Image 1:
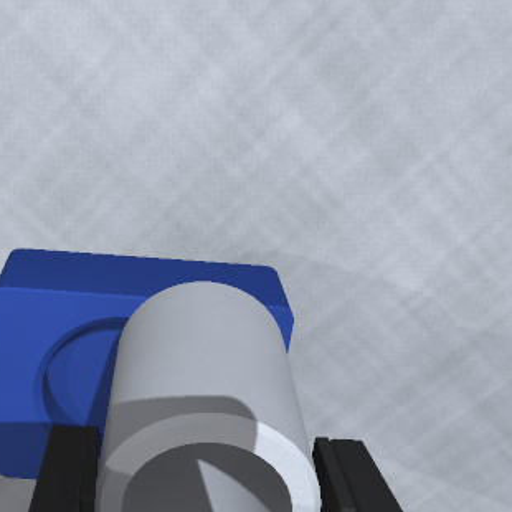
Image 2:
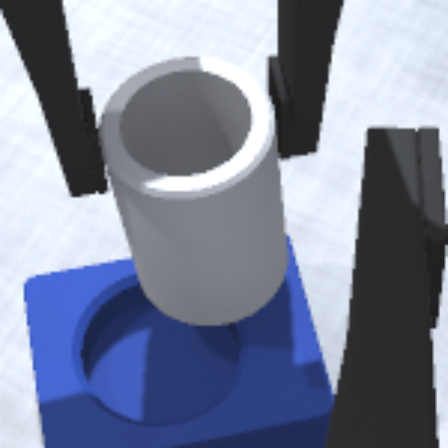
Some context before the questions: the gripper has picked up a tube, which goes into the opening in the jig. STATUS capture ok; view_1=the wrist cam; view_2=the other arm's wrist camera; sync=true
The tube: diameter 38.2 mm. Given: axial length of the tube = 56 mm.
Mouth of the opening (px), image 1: (121, 398)
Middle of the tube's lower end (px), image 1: (200, 360)
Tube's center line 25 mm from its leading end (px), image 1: (202, 417)
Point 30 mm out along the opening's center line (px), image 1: (117, 468)
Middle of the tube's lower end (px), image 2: (211, 258)
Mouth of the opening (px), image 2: (159, 345)
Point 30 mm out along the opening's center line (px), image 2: (145, 285)
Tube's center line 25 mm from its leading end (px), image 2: (201, 203)
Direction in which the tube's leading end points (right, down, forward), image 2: [-0.01, 0.62, 0.78]
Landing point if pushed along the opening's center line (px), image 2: (214, 276)
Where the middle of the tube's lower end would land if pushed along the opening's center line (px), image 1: (198, 343)

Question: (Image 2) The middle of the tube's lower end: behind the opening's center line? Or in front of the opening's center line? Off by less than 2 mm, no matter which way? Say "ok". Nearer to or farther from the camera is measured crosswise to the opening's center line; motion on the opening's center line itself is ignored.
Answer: Behind

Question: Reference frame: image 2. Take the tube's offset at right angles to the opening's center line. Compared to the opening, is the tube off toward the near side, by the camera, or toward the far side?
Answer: Toward the far side, 17 mm.
